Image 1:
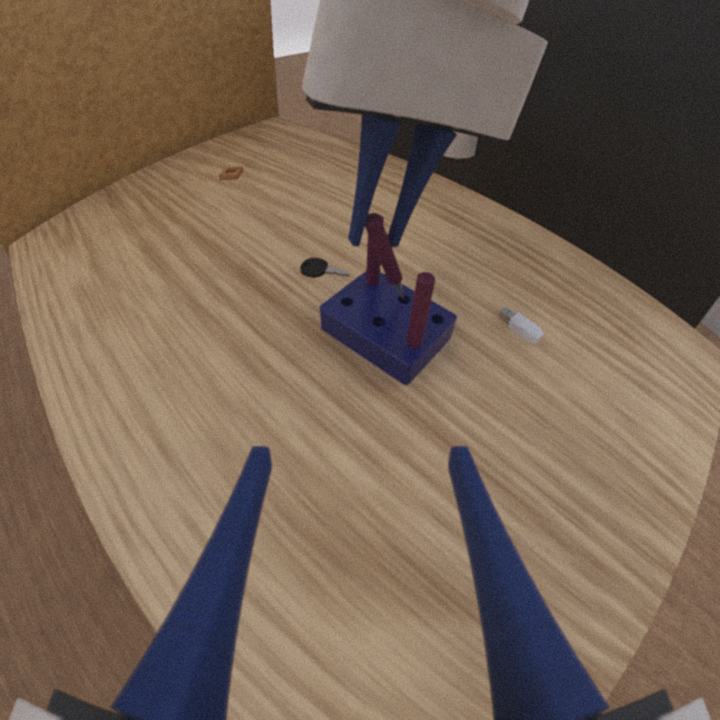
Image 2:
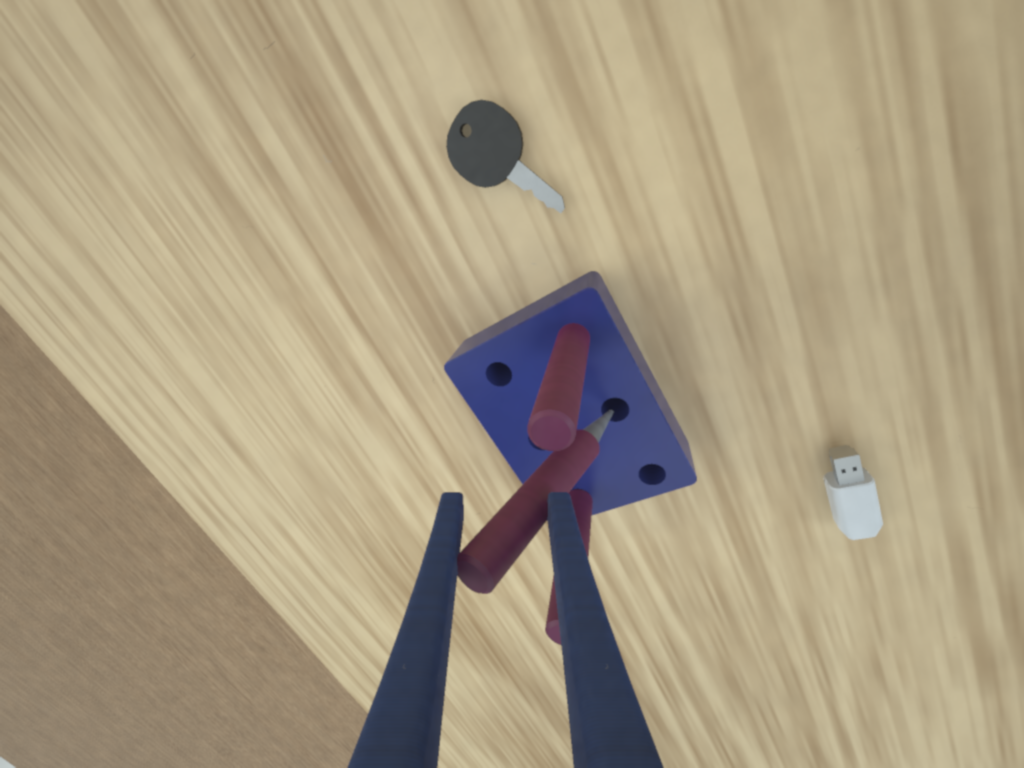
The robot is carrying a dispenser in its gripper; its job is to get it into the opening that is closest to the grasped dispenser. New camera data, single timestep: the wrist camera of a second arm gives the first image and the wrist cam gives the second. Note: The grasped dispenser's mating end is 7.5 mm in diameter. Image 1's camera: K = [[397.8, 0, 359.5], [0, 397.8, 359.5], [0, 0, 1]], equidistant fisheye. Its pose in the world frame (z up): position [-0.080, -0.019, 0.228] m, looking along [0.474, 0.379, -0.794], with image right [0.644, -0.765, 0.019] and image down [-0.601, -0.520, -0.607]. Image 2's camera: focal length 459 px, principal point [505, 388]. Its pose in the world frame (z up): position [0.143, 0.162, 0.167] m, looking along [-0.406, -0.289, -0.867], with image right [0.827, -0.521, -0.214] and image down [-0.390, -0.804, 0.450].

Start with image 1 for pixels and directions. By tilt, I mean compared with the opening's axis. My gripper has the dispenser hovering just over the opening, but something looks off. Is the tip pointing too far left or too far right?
Too far right.
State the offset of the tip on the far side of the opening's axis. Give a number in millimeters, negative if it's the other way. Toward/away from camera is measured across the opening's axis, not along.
-0.6
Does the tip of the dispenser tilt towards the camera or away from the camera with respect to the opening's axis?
Away
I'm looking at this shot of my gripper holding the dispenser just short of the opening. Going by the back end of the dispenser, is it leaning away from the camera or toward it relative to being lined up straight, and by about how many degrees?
Toward the camera, 11°
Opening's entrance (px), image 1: [404, 299]
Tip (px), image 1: [402, 298]
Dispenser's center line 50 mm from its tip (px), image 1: [385, 252]
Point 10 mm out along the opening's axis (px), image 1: [405, 289]
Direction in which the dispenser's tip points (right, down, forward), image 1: [0.31, 0.47, 0.83]
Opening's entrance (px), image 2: [615, 409]
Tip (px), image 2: [611, 411]
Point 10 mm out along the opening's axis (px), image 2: [614, 424]
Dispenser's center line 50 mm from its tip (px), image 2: [540, 494]
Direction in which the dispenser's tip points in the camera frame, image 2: [0.54, -0.41, 0.73]
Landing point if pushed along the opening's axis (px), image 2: [611, 409]
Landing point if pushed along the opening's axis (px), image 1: [402, 299]
